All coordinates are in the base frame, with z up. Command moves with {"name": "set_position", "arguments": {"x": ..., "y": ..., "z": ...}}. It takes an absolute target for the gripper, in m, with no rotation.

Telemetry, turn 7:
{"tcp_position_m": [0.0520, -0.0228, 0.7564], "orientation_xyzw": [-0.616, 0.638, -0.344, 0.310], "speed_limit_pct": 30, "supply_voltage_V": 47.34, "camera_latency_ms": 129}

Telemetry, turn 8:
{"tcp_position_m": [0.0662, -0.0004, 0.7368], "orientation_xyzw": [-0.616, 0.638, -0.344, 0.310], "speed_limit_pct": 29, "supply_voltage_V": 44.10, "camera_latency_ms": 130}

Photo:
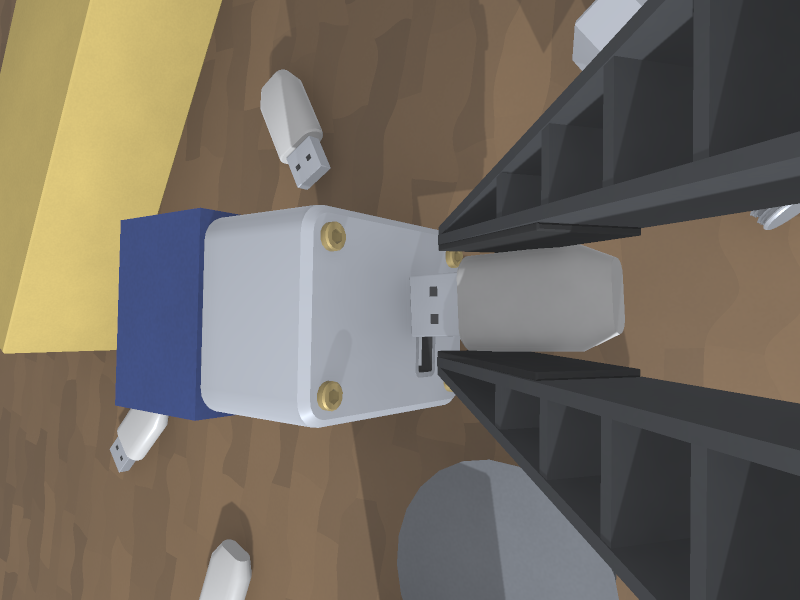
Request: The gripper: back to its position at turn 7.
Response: {"name": "set_position", "arguments": {"x": 0.0520, "y": -0.0228, "z": 0.7564}}
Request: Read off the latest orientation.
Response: [-0.616, 0.638, -0.344, 0.310]
